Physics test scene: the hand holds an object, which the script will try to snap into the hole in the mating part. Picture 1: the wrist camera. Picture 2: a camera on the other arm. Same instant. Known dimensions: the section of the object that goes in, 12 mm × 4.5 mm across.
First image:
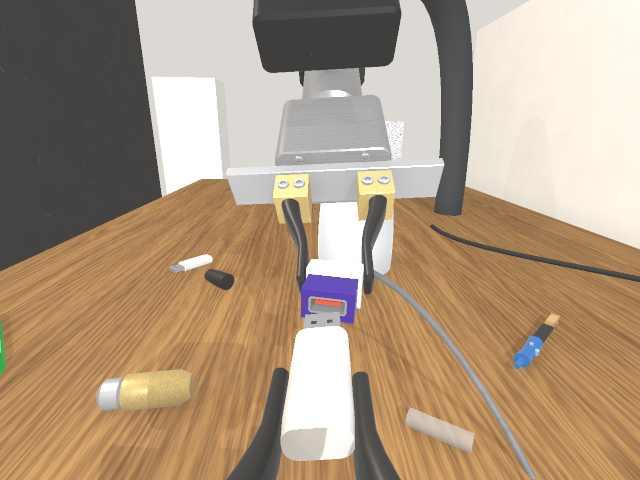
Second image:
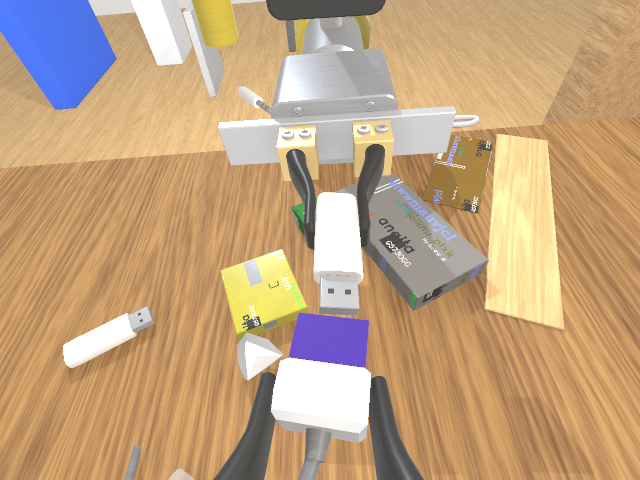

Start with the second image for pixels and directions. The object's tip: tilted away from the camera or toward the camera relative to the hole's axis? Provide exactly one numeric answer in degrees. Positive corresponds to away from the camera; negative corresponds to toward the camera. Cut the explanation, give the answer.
-2
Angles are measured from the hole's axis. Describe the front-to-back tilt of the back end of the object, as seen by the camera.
Leaning away from the camera
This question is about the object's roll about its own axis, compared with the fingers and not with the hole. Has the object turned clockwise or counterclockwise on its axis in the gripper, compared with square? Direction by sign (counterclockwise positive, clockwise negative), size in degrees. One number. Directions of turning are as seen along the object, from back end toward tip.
9
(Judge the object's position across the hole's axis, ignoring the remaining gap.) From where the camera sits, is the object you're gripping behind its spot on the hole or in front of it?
Behind
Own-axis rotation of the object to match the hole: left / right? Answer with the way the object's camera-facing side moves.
left
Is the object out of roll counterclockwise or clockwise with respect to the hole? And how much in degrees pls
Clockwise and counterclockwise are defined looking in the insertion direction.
counterclockwise, 9 degrees
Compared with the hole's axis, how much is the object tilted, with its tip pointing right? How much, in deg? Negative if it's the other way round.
9
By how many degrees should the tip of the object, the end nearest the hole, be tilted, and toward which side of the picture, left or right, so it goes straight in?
9° to the left
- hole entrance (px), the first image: [327, 306]
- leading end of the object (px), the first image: [322, 318]
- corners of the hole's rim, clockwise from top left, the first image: [310, 297], [345, 302], [344, 314], [310, 310]
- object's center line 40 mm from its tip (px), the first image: [319, 409]
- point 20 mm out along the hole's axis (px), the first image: [316, 337]
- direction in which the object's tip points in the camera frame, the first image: [0.03, -0.31, 0.95]
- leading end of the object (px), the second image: [339, 311]
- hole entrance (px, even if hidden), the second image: [334, 325]
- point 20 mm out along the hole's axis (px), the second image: [342, 269]
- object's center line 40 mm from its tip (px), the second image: [336, 217]
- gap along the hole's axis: 0.006 m
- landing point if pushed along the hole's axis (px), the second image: [336, 328]
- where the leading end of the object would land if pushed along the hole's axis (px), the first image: [325, 310]
